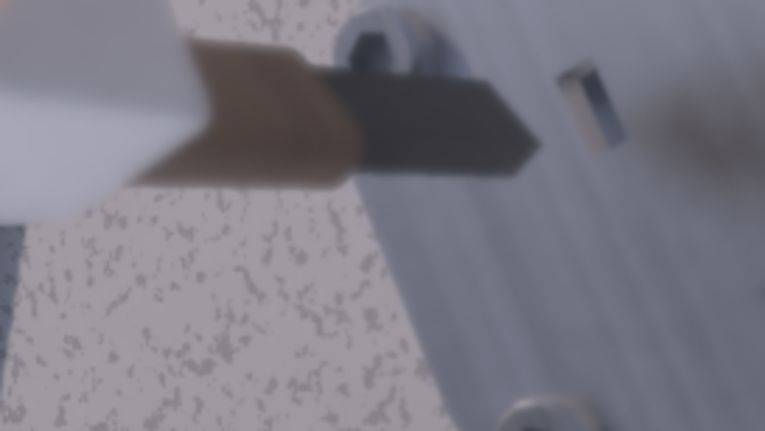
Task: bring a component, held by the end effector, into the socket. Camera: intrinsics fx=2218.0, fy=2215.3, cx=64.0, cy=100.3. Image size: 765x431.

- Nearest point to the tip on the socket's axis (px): [509, 108]
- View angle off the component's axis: 32°
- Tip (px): [502, 128]

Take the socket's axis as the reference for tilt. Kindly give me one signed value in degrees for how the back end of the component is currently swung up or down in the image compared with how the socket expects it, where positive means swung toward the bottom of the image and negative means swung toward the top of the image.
-2°
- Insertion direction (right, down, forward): [0.73, 0.00, 0.68]

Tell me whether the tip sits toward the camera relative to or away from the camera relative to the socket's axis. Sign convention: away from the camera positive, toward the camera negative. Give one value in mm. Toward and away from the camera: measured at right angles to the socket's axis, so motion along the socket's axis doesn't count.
0.4
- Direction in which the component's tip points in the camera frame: [0.69, 0.04, 0.73]
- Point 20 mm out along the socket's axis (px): [331, 108]

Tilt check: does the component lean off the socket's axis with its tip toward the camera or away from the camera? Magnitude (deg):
4° away
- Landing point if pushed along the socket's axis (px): [584, 127]

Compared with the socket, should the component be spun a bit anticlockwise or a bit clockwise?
clockwise
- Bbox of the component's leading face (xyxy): [460, 80, 545, 178]
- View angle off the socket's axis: 34°
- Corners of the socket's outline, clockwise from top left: [554, 78], [590, 55], [628, 139], [591, 161]
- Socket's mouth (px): [591, 108]
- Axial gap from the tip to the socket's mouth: 6.9 mm
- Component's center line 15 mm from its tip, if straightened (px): [295, 131]
